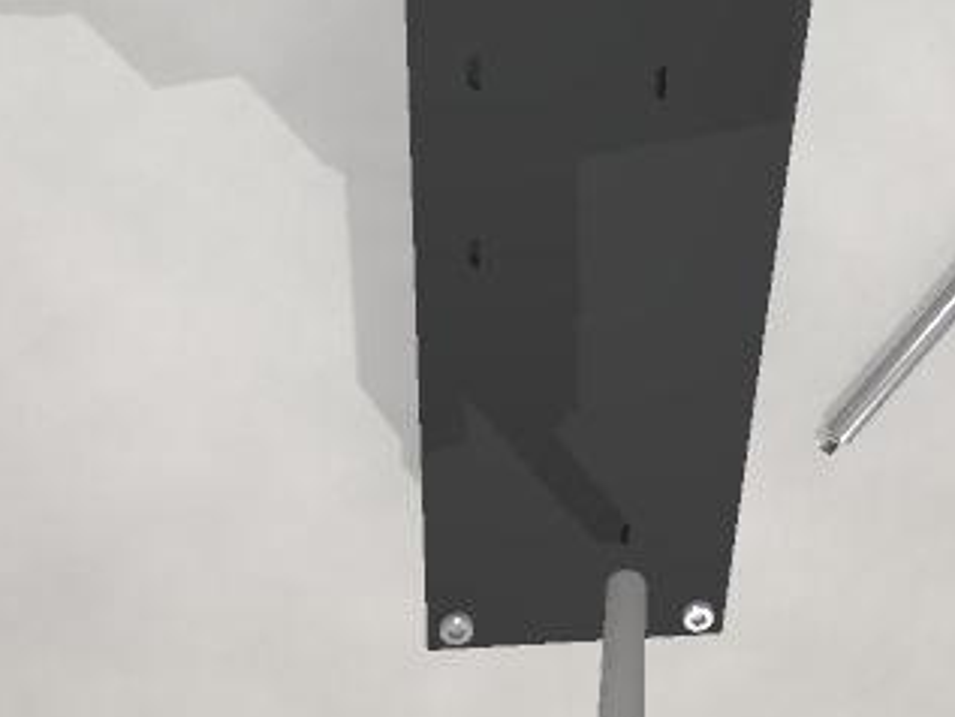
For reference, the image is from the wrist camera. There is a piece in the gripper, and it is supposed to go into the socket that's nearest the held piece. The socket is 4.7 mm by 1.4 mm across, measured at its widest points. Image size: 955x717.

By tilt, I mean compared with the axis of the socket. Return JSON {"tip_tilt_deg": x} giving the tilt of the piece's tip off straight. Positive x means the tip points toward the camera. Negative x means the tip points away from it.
{"tip_tilt_deg": -2}
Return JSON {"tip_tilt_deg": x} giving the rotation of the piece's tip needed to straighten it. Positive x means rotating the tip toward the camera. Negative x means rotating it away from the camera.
{"tip_tilt_deg": 2}
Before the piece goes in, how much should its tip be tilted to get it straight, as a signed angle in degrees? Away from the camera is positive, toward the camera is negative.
-2°
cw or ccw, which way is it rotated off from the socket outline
ccw
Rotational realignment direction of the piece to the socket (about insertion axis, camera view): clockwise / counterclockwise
clockwise
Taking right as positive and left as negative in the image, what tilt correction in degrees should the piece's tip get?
-10°
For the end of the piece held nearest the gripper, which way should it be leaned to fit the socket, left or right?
right
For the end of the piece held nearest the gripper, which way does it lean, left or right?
left
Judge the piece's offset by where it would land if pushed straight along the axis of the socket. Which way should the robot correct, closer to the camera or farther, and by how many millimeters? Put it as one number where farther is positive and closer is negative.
-3.5 mm
